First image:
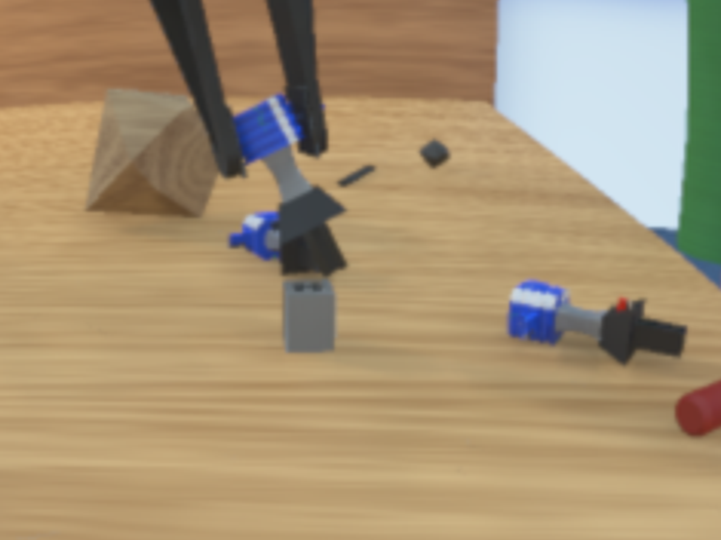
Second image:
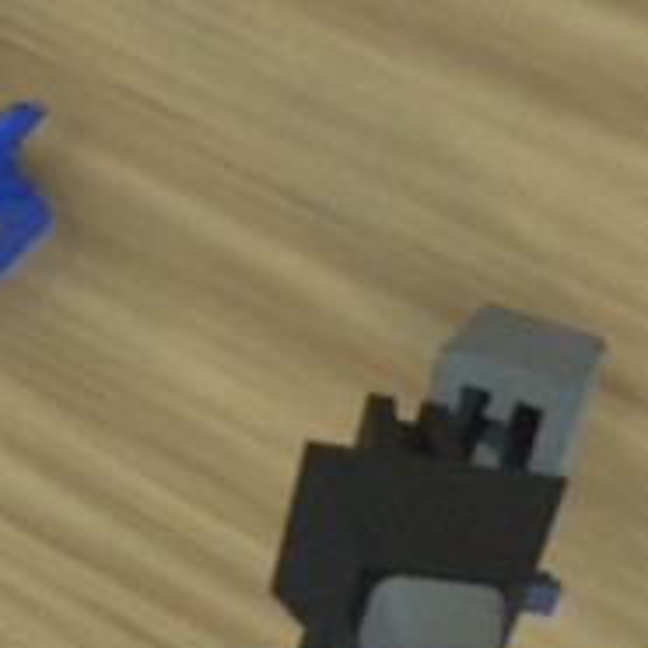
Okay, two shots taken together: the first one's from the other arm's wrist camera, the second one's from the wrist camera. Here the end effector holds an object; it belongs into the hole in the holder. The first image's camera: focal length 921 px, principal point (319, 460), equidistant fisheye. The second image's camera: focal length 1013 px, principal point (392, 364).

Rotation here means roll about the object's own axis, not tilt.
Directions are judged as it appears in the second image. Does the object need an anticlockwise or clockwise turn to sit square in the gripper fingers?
anticlockwise
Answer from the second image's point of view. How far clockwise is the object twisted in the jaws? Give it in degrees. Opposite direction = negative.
14
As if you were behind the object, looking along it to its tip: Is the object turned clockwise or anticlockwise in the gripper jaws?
clockwise
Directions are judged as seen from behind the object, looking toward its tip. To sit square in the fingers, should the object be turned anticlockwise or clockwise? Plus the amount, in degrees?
anticlockwise, 14°
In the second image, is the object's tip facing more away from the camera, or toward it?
away
